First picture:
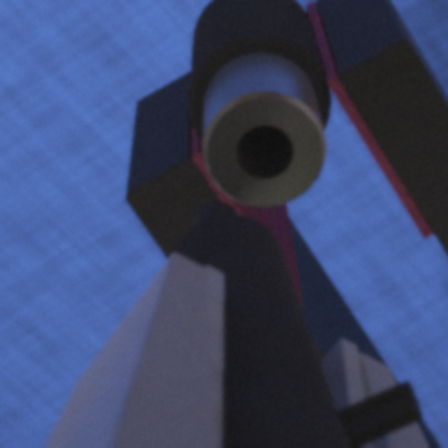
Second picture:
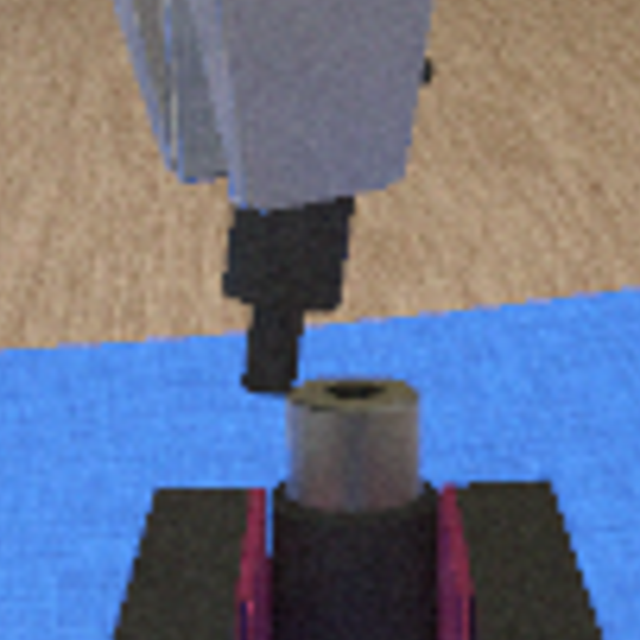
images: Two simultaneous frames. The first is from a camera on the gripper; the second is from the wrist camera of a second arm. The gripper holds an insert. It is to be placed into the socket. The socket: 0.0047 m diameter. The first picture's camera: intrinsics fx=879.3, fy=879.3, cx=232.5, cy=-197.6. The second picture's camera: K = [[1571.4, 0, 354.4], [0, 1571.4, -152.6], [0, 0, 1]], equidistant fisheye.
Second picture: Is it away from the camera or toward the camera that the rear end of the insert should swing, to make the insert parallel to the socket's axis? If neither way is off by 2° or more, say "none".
none
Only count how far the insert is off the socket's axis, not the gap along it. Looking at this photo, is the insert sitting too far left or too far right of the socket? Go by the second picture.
It's sitting too far left.
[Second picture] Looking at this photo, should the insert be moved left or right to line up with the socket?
It should be moved right.
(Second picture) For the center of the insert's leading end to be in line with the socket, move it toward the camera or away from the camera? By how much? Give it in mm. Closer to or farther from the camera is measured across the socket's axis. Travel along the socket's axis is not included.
3 mm away
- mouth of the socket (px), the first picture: (264, 152)
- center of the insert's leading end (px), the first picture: (215, 223)
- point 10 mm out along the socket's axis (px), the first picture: (272, 223)
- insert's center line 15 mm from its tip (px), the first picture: (240, 336)
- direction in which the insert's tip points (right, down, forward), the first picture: [-0.13, -0.04, 0.99]
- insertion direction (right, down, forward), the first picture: [-0.02, -0.13, 0.99]
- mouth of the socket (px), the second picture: (354, 390)
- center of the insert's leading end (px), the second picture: (267, 390)
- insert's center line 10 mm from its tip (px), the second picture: (285, 263)
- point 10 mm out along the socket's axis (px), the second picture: (353, 266)
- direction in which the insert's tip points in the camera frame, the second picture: [-0.14, 0.99, -0.10]
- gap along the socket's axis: 1 mm
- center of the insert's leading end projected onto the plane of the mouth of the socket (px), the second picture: (267, 400)
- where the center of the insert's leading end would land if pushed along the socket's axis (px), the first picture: (215, 217)
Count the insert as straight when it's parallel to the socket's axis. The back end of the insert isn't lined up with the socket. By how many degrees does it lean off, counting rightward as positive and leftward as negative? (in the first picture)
+7°
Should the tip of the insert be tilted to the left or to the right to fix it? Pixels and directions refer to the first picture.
The tip should be tilted to the right.
